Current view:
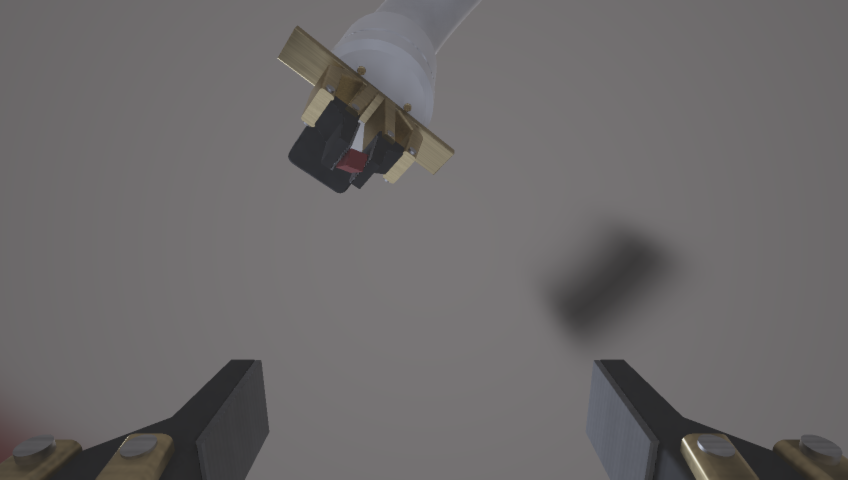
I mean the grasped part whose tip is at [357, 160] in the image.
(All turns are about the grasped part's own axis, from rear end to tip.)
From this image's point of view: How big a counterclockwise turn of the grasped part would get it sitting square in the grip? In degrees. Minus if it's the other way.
-13.6
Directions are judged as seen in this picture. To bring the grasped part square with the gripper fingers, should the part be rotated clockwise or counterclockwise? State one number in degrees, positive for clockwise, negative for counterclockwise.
13.6
